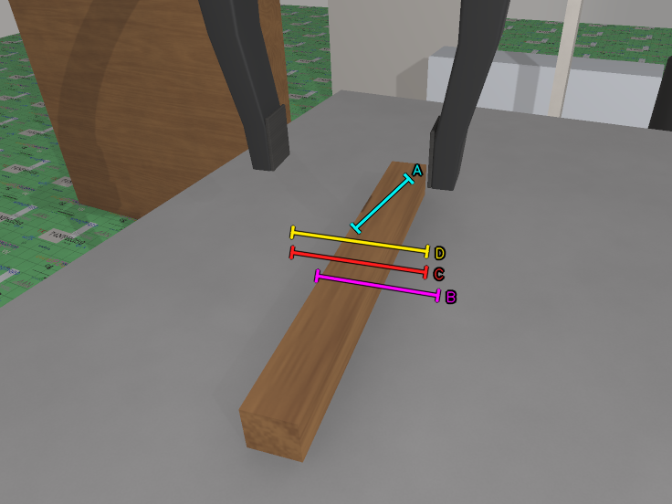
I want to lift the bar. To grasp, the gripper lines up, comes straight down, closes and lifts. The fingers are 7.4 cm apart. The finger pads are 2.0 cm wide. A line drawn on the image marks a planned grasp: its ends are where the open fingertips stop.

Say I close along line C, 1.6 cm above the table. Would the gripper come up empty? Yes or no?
No
